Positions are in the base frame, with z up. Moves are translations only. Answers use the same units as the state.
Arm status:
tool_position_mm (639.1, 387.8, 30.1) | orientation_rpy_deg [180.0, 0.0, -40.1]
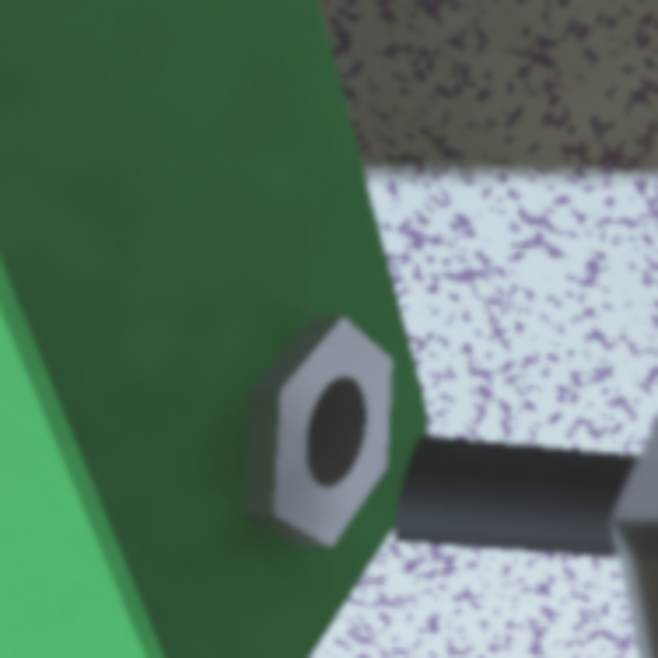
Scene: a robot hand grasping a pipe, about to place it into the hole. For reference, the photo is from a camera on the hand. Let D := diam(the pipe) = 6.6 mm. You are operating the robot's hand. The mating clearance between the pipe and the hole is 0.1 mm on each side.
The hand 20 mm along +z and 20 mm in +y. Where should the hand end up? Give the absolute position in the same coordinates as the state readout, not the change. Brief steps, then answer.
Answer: Now at (639.1, 387.8, 30.1)
Move by (0.0, 20.0, 20.0)
x: 639.1 + 0.0 = 639.1
y: 387.8 + 20.0 = 407.8
z: 30.1 + 20.0 = 50.1
Final answer: (639.1, 407.8, 50.1)
